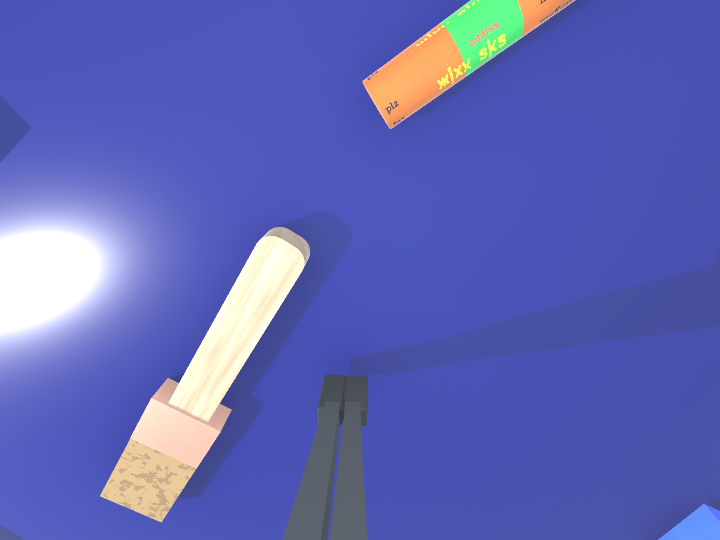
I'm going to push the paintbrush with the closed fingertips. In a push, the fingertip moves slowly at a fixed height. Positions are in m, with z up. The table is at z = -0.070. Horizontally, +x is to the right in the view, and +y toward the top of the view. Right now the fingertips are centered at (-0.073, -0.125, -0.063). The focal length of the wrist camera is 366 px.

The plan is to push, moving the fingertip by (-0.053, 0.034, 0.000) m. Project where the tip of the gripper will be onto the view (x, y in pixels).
(206, 306)

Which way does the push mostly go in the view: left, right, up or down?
left

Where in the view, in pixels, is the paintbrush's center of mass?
(194, 403)

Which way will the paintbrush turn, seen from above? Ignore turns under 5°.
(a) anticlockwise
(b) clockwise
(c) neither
a
